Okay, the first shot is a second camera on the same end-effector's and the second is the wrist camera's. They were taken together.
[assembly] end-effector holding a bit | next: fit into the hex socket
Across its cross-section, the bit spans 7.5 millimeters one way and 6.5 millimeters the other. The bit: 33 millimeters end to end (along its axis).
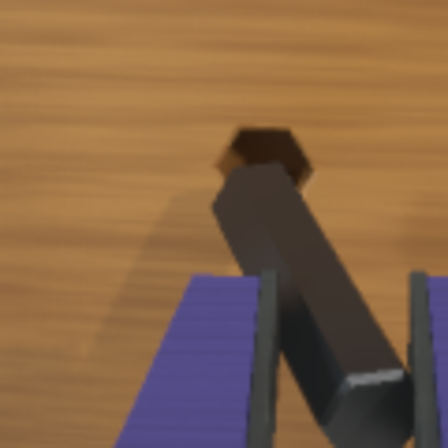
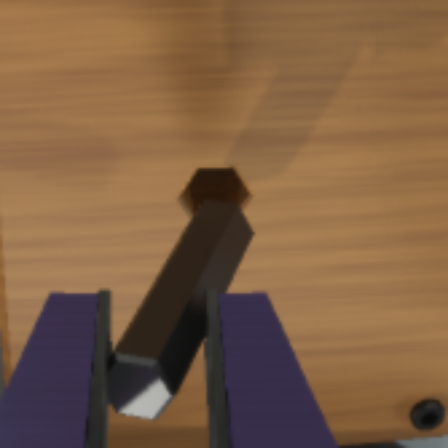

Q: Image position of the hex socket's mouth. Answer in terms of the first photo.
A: (264, 170)
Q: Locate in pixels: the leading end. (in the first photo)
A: (255, 199)
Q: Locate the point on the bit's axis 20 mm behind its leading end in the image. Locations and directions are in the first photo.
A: (322, 322)
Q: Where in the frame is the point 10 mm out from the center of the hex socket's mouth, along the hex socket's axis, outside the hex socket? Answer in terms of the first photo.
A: (247, 217)
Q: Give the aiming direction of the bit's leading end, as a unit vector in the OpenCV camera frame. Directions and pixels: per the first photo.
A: [-0.27, -0.36, 0.89]
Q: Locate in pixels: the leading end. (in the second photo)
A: (221, 226)
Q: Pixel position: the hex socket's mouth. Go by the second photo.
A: (215, 196)
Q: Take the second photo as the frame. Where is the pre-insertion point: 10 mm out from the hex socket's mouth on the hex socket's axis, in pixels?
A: (227, 242)
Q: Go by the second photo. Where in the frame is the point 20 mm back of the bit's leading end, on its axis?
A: (173, 317)
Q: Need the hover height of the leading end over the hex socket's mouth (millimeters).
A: 6.6
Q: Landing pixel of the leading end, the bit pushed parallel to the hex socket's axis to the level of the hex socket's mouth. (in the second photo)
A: (214, 197)
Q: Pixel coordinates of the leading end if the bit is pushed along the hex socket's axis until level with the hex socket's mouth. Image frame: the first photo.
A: (266, 170)
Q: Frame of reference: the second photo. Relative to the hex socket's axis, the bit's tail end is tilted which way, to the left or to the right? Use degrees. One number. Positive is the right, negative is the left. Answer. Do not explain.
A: -20
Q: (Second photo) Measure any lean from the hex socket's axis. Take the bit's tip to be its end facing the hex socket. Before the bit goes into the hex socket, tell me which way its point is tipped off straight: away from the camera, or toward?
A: Away
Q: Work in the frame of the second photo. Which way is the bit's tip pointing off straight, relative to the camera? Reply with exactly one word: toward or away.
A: away
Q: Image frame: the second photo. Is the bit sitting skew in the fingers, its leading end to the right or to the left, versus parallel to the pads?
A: right
